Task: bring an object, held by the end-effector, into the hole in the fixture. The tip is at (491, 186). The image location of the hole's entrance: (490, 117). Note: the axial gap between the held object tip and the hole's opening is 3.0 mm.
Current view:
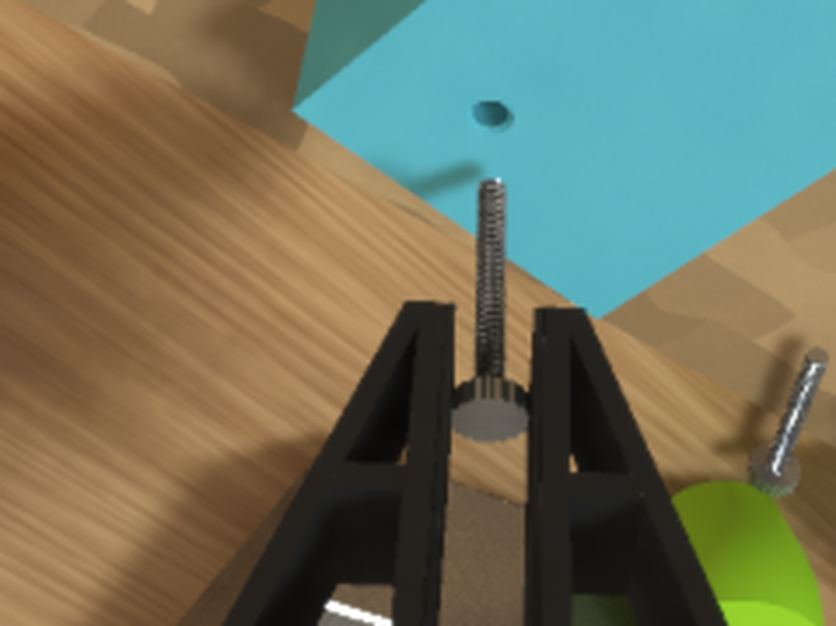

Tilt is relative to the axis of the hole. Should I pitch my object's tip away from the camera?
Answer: Yes.
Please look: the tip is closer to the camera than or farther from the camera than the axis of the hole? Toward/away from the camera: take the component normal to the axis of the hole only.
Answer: farther
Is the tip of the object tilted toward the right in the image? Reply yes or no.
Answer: no
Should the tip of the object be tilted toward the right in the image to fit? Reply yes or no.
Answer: yes
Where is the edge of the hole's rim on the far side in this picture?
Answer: (489, 130)
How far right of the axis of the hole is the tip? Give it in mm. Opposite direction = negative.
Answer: 0.5
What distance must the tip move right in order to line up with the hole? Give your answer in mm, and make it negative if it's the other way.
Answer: -0.5
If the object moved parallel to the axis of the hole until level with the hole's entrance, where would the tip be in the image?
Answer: (493, 165)
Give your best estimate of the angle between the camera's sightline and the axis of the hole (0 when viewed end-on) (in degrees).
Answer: 43
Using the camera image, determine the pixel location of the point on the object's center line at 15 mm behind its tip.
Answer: (490, 312)
